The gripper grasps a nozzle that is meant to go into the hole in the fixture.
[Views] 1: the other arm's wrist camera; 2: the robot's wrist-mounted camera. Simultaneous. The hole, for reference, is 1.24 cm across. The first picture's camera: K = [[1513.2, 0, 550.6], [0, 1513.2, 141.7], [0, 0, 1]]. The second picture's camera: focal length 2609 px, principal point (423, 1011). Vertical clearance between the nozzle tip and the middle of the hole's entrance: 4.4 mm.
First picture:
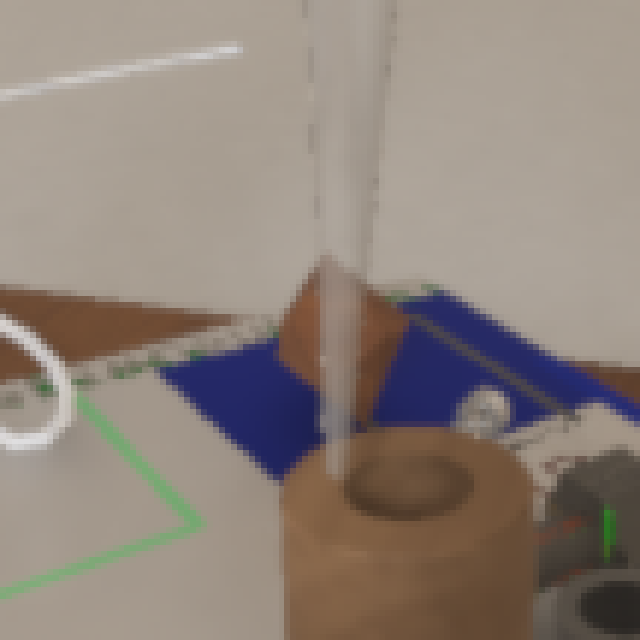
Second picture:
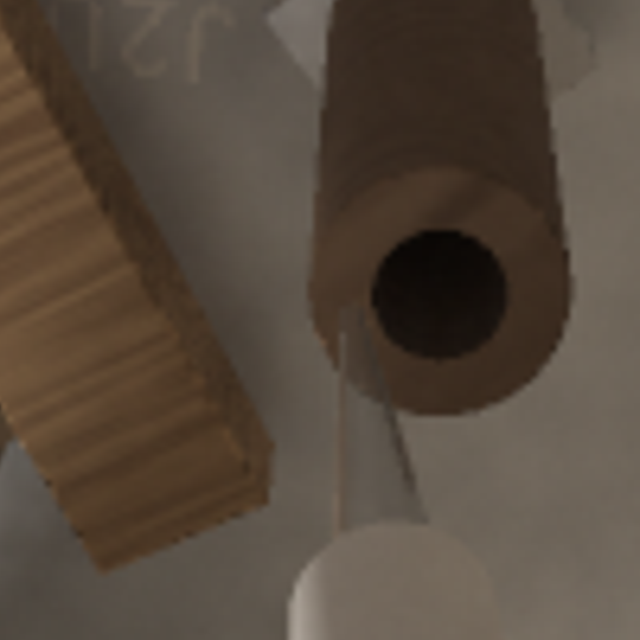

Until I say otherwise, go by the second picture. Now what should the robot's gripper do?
Swing the nozzle's tail end 4° left, pivoting on its tip. Move the nozzle 7.9 mm right. Then slide it straight in.
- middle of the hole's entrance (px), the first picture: (408, 485)
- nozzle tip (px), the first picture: (336, 472)
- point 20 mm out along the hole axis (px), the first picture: (405, 288)
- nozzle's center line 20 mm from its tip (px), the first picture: (343, 261)
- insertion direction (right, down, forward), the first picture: [-0.01, 0.95, 0.30]
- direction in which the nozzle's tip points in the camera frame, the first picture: [-0.07, 0.96, 0.26]
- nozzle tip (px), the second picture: (351, 313)
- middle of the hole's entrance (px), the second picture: (440, 295)
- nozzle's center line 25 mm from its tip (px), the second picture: (368, 434)
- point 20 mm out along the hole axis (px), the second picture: (442, 388)
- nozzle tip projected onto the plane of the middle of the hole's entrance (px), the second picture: (352, 293)
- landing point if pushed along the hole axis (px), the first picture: (338, 515)
